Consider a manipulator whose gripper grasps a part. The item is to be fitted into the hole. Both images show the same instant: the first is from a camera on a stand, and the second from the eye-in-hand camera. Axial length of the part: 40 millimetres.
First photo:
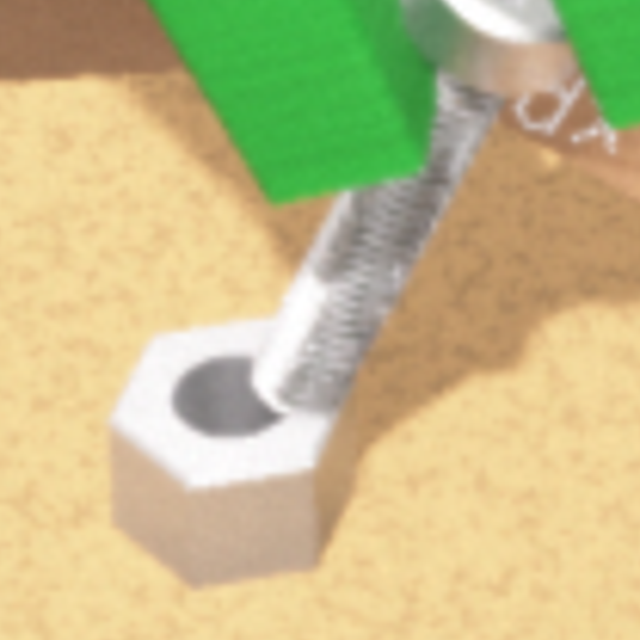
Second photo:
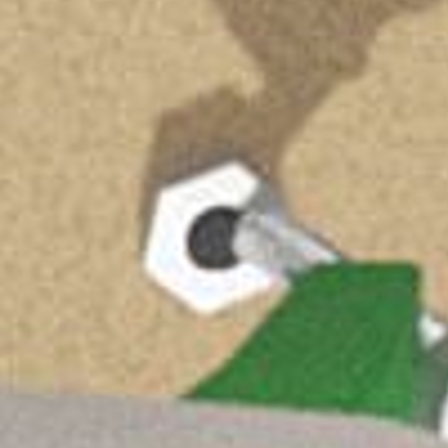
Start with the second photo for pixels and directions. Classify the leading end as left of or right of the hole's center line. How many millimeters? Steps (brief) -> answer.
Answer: Leading end at (261, 234), hole at (219, 239)
Gap along the axis ≈ 1.1 mm
Pushed straight in, it lands at (260, 230)
Its miss has a component of 41.1 px right
Scale that way ≈ 10.87 px/mm
Offset = 41.1 / 10.87 = 3.8 mm
Answer: Right, 3.8 mm
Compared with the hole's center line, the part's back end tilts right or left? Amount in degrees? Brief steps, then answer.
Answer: Leading end at (261, 234)
30 mm back along its center line: (436, 358)
If it were straight, that would be at (313, 362)
The difference has a component of 119.2 px right
At about 12.74 px/mm, that's 119.2 / 12.74 = 9.4 mm
Its back end leans asin(9.4 / 30) = 18° that way, so its leading end points left
Answer: Right, 18 degrees
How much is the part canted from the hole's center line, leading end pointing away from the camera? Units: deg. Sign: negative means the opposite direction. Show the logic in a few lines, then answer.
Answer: Leading end at (261, 234)
30 mm back along its center line: (436, 358)
If it were straight, that would be at (313, 362)
The difference has a component of 59.9 px away from the camera
At about 11.48 px/mm, that's 59.9 / 11.48 = 5.2 mm
Its back end leans asin(5.2 / 30) = 10° that way, so its leading end points towards the camera
Answer: -10
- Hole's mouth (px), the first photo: (231, 396)
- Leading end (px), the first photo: (296, 382)
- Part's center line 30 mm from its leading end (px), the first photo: (464, 69)
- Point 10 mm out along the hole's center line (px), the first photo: (227, 277)
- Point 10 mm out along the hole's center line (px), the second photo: (232, 276)
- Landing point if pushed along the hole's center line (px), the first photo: (296, 395)
